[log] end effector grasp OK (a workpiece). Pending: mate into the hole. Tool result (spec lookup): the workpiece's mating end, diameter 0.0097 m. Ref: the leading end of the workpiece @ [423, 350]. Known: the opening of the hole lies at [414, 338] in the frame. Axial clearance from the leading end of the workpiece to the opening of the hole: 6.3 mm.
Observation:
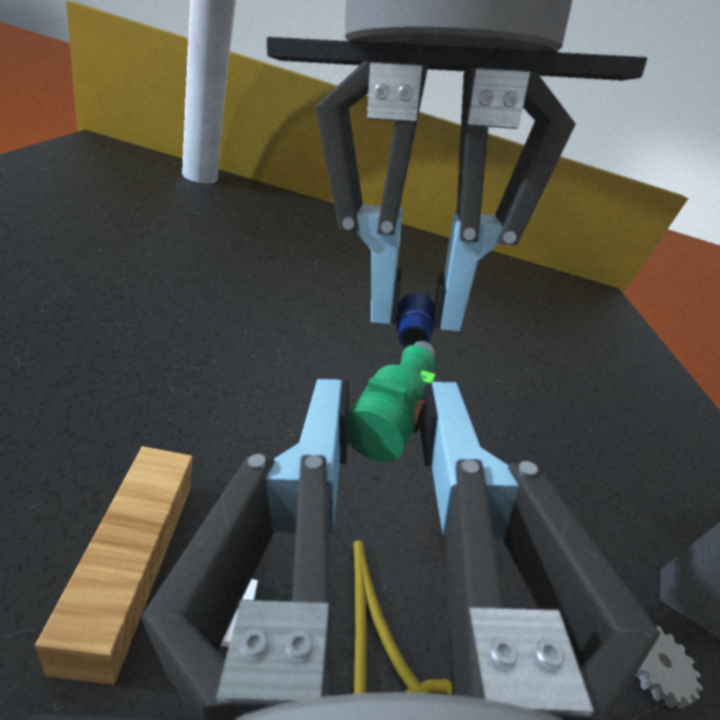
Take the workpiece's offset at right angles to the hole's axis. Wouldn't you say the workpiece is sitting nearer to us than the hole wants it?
No
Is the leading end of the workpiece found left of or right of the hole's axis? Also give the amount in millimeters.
Right, 4 mm
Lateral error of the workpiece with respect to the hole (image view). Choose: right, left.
Right
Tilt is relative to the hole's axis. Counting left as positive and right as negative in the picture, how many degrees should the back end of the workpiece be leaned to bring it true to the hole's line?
-17°
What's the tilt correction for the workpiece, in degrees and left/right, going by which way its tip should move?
17° left
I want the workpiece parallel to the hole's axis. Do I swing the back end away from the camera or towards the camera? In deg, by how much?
Away, 5 degrees
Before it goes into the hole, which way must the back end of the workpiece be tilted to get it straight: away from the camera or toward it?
The back end must be tilted 5° away from the camera.
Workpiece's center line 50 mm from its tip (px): [376, 429]
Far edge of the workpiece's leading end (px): [422, 359]
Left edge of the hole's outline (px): [401, 337]
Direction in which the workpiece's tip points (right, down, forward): [0.42, -0.52, 0.74]
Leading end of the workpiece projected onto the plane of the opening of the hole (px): [424, 341]
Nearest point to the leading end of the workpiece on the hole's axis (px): [413, 347]
